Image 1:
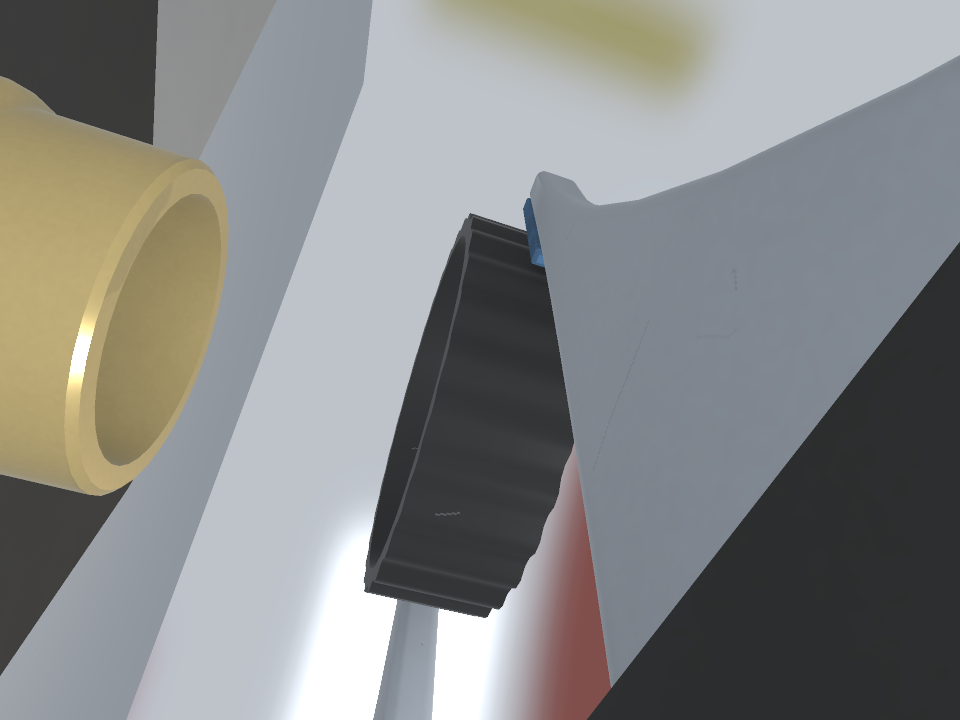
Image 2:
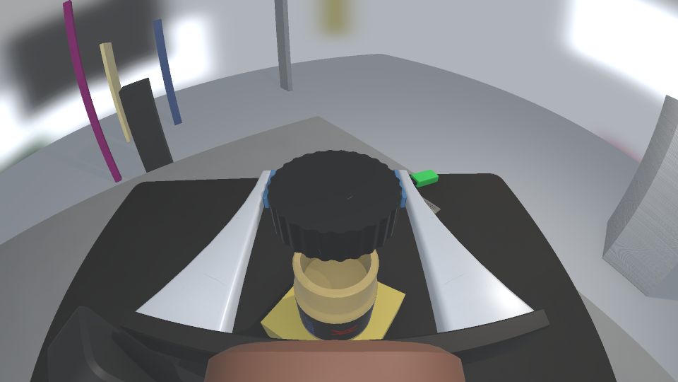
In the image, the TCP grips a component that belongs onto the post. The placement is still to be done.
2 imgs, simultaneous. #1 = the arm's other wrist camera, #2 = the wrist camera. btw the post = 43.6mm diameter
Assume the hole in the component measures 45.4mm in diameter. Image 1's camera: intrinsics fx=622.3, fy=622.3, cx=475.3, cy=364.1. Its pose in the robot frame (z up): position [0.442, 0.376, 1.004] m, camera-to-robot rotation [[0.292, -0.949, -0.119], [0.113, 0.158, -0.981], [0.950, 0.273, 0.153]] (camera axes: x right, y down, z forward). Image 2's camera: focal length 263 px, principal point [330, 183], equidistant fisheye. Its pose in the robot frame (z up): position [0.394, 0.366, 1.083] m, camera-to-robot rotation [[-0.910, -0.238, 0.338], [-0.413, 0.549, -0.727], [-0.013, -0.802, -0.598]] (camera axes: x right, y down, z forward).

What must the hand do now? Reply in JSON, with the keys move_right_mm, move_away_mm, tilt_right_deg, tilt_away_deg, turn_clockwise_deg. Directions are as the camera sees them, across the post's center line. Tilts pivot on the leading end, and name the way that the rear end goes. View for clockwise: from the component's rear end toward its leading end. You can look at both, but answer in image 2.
{"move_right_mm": 0.5, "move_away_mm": 0.6, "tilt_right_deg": 0, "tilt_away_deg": 0, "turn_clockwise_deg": 0}
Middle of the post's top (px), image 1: [168, 330]
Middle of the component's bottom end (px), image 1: [415, 397]
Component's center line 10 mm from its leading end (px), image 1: [484, 416]
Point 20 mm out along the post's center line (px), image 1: [321, 372]
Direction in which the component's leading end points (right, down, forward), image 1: [-0.95, -0.27, -0.15]
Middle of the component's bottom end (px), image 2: [334, 211]
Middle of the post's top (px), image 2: [335, 258]
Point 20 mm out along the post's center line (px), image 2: [335, 231]
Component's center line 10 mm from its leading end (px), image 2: [334, 192]
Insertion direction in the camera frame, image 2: [0.01, 0.80, 0.60]
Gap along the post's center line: 32.9 mm
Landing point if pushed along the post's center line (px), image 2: [334, 259]
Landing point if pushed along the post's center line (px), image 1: [167, 329]
